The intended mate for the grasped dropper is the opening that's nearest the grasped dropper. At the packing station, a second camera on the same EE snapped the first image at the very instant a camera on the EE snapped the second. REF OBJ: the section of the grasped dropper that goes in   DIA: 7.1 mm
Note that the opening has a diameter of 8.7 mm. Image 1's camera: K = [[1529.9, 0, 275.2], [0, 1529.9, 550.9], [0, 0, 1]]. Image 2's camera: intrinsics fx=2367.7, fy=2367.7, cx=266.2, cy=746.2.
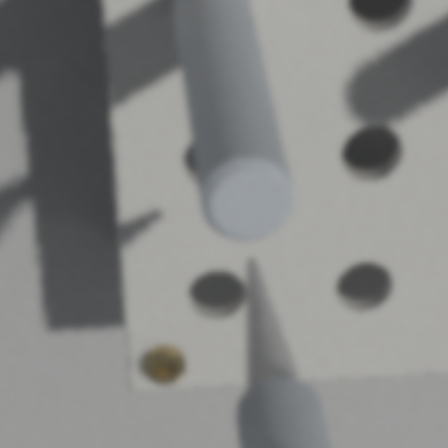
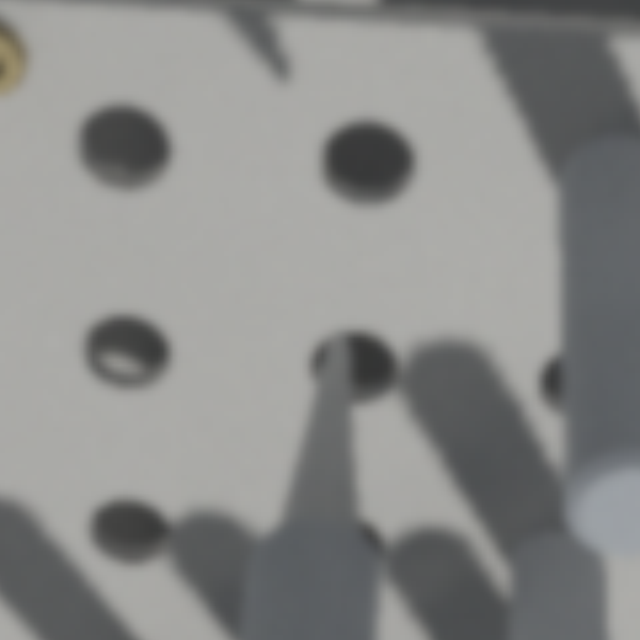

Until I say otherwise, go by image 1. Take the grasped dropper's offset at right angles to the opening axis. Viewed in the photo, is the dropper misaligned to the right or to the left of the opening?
Right
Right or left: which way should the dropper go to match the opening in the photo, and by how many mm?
Left, 2.6 mm
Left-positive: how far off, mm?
-2.6 mm
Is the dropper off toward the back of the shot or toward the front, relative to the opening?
Toward the back
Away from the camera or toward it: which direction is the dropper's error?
Away from the camera.
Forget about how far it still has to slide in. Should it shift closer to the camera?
Yes
